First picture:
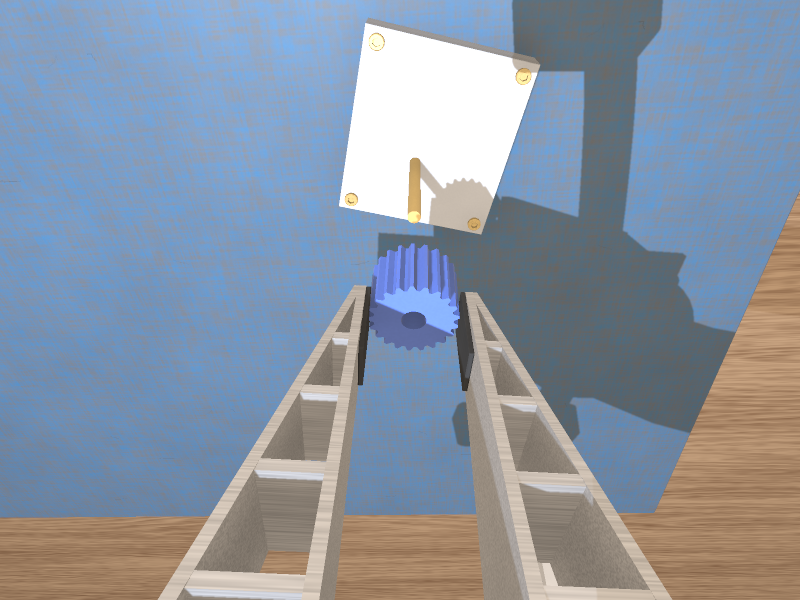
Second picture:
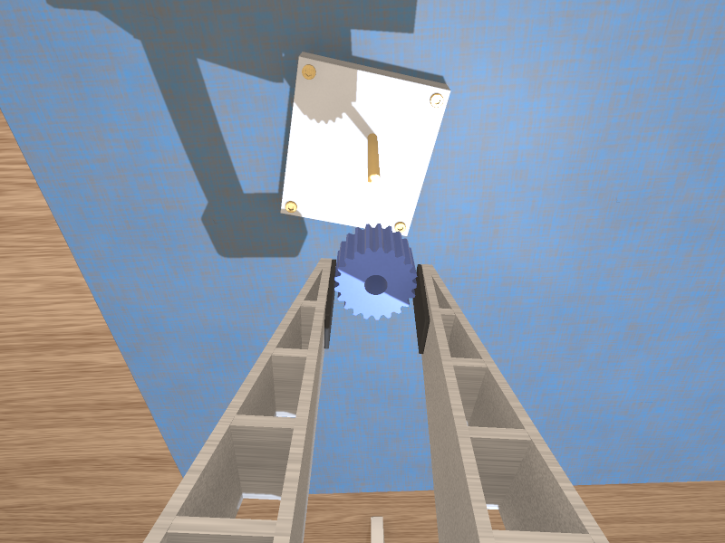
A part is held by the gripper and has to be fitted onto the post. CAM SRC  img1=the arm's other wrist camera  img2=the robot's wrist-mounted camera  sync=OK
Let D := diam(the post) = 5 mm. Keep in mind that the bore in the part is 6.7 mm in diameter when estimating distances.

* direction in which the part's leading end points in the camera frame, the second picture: [0.00, -0.46, 0.89]
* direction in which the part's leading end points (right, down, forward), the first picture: [0.02, -0.68, 0.74]
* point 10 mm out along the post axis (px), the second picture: x=374, y=190
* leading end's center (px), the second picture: x=374, y=257
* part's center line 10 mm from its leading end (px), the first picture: x=413, y=301
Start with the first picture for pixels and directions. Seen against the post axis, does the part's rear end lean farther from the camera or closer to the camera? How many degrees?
6 degrees farther
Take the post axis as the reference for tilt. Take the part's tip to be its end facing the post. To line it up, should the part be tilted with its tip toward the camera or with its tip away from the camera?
Tilt it 6° with its tip away from the camera.
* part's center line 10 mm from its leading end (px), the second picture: x=375, y=272
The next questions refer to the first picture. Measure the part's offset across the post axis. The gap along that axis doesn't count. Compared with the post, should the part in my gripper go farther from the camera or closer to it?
It should go farther from the camera.
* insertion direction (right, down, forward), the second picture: [0.00, -0.55, 0.83]
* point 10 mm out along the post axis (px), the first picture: x=413, y=230
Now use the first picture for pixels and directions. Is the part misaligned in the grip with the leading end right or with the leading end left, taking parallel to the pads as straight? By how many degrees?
0 degrees
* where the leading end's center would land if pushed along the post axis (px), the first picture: x=415, y=201
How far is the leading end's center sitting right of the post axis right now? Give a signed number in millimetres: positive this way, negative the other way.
0
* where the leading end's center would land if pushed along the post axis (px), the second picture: x=372, y=194
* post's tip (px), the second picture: x=374, y=179
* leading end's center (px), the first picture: x=414, y=277
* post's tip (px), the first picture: x=414, y=217
